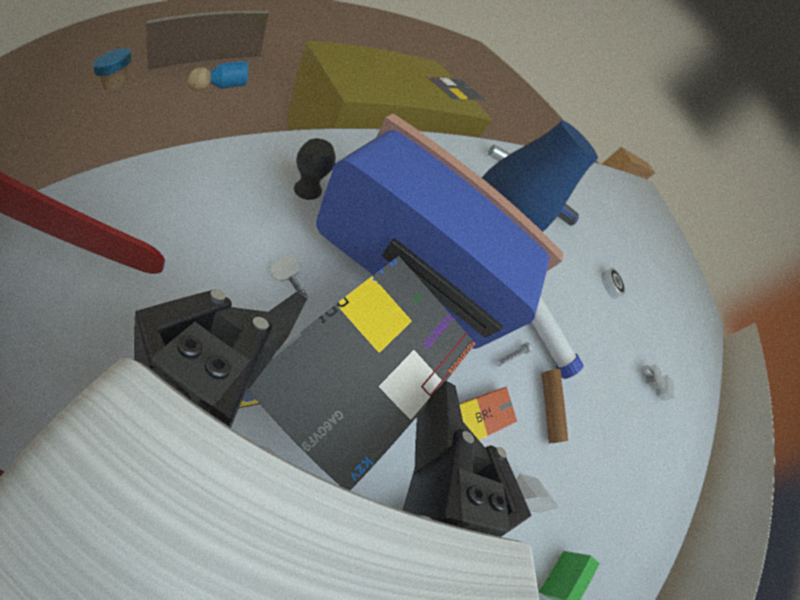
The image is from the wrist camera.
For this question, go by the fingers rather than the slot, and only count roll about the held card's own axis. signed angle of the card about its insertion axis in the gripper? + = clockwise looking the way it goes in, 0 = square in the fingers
+2°
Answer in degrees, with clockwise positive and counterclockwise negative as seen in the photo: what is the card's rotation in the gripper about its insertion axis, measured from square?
+2°
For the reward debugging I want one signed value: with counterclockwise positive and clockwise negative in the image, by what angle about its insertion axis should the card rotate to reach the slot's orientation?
2°
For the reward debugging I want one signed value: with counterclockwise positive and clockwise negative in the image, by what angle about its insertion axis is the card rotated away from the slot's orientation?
-2°
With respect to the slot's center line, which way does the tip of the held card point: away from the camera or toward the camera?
Away
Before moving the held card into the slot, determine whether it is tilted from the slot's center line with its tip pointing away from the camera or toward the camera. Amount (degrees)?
Away, 2 degrees
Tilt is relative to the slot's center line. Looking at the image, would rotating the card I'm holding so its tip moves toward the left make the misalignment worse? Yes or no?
No
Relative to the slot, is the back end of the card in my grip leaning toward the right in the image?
No
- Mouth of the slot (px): (441, 293)
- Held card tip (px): (437, 300)
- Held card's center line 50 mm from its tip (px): (363, 374)
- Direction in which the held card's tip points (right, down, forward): [0.62, -0.55, 0.56]
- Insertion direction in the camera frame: [0.48, -0.68, 0.55]
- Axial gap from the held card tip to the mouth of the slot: 5.4 mm
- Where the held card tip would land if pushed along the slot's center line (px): (442, 292)
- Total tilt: 11 degrees
